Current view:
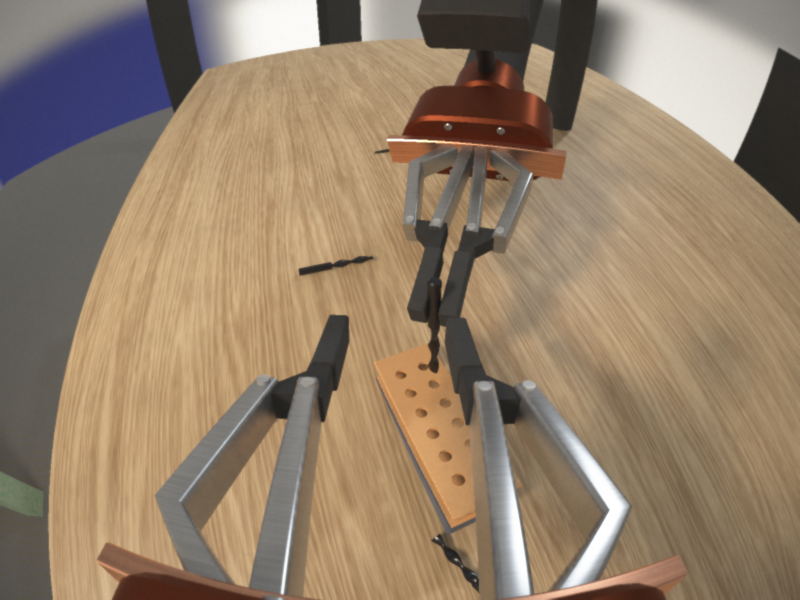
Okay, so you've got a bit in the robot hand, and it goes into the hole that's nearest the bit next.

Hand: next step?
Move the bit 0.6 mm right and 1.3 mm towards the camera. Then slide it straight in.
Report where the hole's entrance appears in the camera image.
(434, 383)
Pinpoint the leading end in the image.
(433, 370)
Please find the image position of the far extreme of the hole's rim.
(434, 379)
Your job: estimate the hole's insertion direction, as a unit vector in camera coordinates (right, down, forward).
[0.06, 0.76, 0.65]
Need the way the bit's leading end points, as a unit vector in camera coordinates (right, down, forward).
[0.05, 0.77, 0.64]
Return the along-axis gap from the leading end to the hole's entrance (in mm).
11.6 mm
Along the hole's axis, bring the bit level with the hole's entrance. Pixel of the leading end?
(433, 382)
